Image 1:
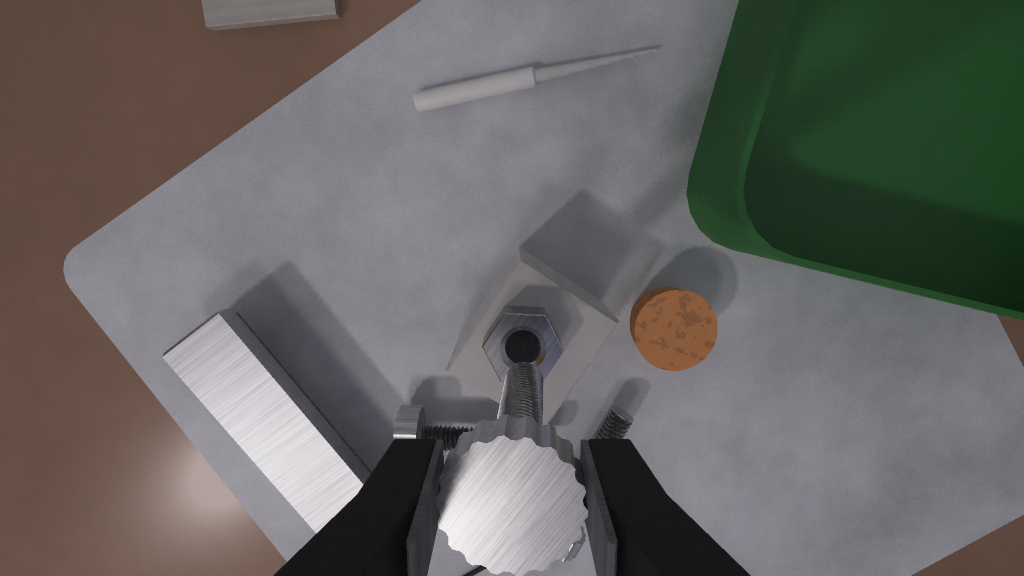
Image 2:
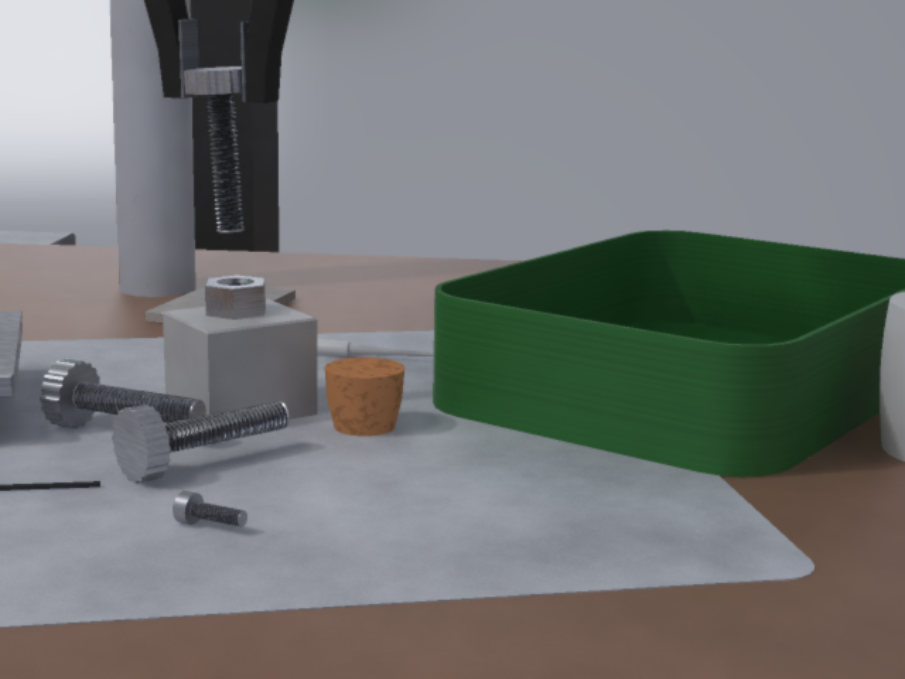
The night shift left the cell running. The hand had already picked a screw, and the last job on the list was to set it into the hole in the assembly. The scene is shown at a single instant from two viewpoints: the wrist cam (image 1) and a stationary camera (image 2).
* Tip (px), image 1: [524, 379]
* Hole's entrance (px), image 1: [523, 349]
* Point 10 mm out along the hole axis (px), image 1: [523, 357]
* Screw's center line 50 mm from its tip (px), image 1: [515, 457]
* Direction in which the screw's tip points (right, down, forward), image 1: [0.06, -0.18, 0.98]
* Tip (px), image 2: [230, 230]
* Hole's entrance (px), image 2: [235, 281]
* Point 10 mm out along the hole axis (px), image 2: [235, 259]
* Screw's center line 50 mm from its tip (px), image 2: [221, 114]
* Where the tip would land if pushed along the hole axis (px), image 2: [231, 282]
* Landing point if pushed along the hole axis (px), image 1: [522, 357]
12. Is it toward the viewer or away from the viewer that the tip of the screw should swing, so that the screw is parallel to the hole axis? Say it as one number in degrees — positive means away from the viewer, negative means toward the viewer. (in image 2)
1
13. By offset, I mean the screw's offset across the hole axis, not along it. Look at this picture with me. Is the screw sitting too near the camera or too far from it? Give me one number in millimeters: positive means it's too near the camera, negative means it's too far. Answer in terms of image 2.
+3 mm
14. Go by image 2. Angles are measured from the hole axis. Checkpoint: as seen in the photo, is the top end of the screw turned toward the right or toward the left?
left
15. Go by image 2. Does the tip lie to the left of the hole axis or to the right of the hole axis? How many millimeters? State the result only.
Left, 2 mm
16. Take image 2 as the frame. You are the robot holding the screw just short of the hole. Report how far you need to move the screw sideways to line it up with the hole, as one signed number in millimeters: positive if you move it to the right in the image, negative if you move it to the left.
+2 mm
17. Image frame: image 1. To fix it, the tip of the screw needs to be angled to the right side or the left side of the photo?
It needs to be angled to the left side.
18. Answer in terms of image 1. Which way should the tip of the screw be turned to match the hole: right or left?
Left
